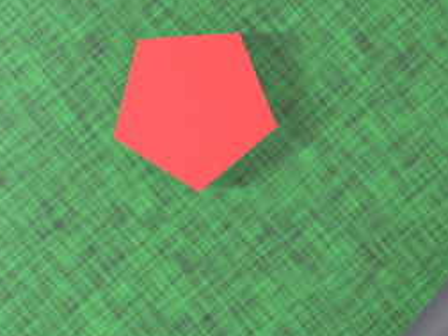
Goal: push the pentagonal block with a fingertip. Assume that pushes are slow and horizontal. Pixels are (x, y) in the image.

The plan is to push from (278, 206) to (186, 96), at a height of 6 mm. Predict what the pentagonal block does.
It slides along with almost no turn.
